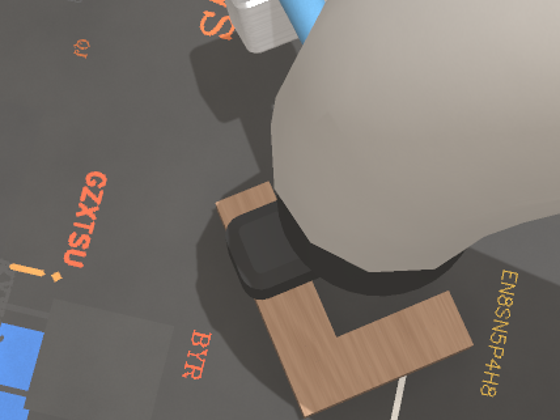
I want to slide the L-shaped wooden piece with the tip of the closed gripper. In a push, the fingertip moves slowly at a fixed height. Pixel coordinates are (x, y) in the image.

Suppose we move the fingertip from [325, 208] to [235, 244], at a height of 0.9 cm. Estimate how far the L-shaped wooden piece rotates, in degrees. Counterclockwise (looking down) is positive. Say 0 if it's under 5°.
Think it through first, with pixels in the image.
In the image, it goes mostly left.
The center of mass is at [326, 313].
The push's line passes above the center of mass.
Pushing left, above the center of mass, turns it counterclockwise.
Answer: 28
